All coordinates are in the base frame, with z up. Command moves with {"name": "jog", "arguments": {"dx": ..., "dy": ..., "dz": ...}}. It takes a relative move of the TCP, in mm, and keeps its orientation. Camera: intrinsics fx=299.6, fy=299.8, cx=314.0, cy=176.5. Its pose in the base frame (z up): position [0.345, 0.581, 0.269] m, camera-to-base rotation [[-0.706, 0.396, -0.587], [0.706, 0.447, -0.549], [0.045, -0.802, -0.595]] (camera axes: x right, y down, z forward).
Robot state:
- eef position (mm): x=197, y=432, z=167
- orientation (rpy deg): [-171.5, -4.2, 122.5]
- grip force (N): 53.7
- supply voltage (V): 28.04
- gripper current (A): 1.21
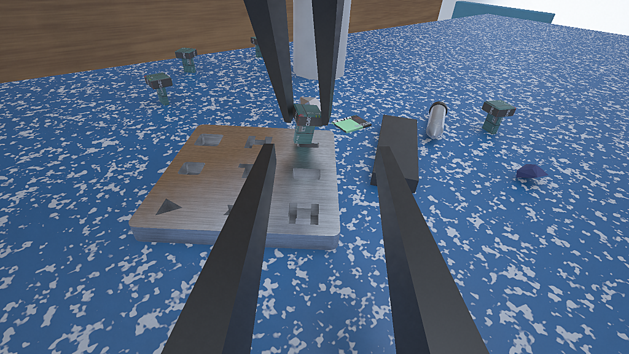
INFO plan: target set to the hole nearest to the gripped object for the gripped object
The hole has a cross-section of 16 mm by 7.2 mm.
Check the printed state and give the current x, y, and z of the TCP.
x=197, y=432, z=167
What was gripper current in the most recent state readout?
1.21 A
